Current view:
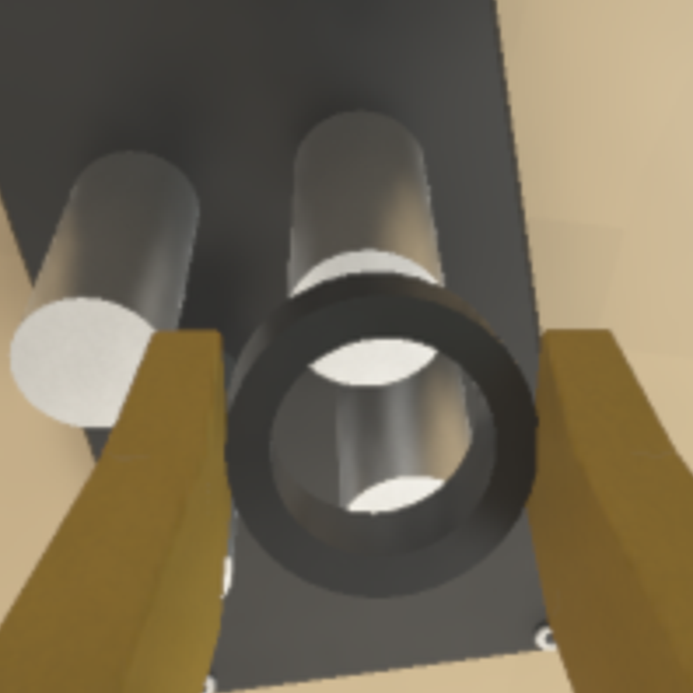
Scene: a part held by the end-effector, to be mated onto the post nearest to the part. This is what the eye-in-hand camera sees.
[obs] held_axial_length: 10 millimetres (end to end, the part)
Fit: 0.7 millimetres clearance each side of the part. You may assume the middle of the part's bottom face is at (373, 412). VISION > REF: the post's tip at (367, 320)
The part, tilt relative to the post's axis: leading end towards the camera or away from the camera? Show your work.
If it were straight, the part would be seen about 38° from end-on
It's seen about 20° from end-on
Its rear end leans 38 - 20 = 18° towards the camera, so its leading end points away from the camera
Final answer: away
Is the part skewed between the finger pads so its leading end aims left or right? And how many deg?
3° left
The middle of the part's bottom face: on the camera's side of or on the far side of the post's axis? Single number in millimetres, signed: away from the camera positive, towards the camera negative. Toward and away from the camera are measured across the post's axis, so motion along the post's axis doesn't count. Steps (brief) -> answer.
Leading end at (373, 412), post at (367, 320)
Gap along the axis ≈ 23.9 mm
Pushed straight on, it lands at (365, 282)
Its miss has a component of 37.9 px towards the camera
Scale that way ≈ 7.22 px/mm
Offset = 37.9 / 7.22 = 5.2 mm
Final answer: -5.2
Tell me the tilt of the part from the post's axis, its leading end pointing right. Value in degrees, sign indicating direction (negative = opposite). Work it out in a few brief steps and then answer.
Leading end at (373, 412)
10 mm back along its center line: (383, 450)
If it were straight, that would be at (376, 482)
The difference has a component of 8.6 px right
At about 11.09 px/mm, that's 8.6 / 11.09 = 0.8 mm
Its rear end leans asin(0.8 / 10) = 5° that way, so its leading end points left
Final answer: -5
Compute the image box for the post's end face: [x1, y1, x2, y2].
[286, 250, 447, 385]
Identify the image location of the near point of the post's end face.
(363, 250)
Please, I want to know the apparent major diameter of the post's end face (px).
161
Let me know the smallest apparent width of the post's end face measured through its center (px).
134
